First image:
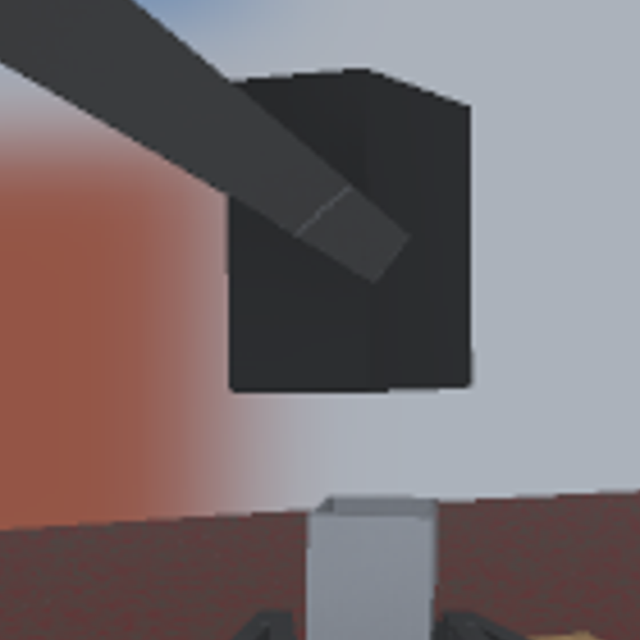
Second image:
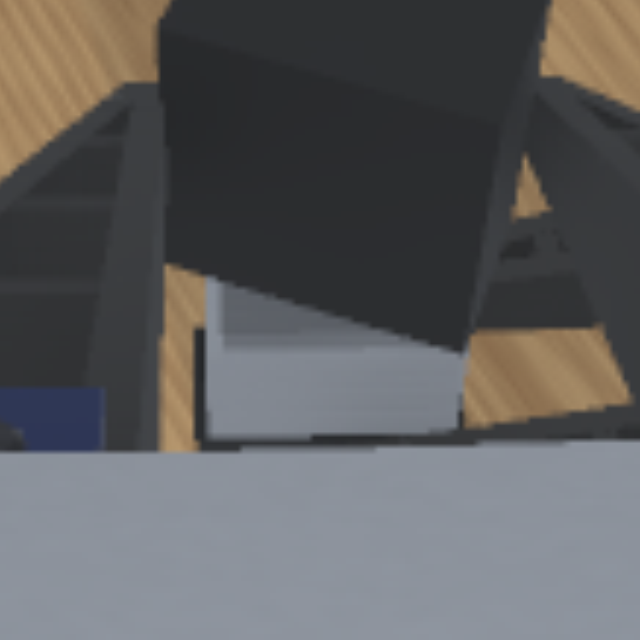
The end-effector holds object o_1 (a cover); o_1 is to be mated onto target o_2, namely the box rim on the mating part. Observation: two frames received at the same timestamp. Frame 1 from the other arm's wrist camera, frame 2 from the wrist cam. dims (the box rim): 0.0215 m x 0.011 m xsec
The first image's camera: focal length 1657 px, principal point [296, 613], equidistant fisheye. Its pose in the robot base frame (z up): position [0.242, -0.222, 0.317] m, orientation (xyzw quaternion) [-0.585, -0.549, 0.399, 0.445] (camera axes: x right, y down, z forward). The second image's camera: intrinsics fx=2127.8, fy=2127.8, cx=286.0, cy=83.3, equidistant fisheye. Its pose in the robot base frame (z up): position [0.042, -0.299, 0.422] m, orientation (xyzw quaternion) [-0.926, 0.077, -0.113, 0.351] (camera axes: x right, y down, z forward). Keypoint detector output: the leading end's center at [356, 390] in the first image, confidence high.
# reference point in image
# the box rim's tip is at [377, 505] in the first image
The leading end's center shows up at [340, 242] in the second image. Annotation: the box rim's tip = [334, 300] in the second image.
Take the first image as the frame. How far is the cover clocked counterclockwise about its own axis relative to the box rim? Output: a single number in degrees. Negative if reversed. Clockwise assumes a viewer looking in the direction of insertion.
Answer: -21.5
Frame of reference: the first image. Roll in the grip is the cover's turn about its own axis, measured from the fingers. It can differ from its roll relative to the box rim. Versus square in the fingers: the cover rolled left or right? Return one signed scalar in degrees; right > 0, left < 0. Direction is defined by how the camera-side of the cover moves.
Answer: -21.5
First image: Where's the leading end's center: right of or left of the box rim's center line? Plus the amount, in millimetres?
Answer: left, 2 mm
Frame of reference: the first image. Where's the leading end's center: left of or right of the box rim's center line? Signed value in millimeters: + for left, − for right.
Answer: +2
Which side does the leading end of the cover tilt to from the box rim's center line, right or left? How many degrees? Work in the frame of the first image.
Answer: right, 1.4°
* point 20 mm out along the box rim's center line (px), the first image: [381, 293]
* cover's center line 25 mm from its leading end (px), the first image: [354, 126]
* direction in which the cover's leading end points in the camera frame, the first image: [0.01, 0.99, 0.15]
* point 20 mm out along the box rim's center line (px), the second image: [345, 147]
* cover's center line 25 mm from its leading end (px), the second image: [356, 33]
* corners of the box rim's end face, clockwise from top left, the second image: [204, 249], [457, 244], [469, 352], [206, 357]
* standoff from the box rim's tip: 11 mm
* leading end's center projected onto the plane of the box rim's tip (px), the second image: [335, 321]
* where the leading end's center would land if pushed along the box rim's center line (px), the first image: [354, 504]
